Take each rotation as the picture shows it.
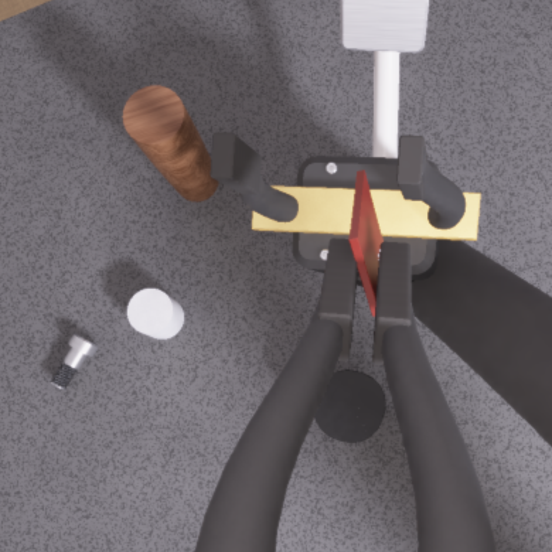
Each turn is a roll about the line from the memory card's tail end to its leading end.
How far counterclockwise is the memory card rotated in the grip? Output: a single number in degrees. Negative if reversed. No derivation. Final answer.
17
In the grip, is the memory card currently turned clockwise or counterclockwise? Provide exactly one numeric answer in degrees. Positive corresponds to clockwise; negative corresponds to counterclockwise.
-17
